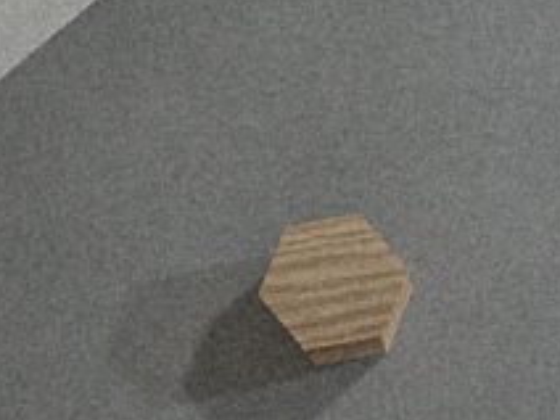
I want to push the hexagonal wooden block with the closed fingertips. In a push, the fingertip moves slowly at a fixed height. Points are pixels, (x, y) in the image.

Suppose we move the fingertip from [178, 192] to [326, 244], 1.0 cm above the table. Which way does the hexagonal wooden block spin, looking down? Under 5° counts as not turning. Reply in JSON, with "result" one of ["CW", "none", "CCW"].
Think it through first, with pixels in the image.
In the image, it goes mostly right.
The center of mass is at [338, 290].
The push's line passes above the center of mass.
Pushing right, above the center of mass, turns it clockwise.
Answer: {"result": "CW"}
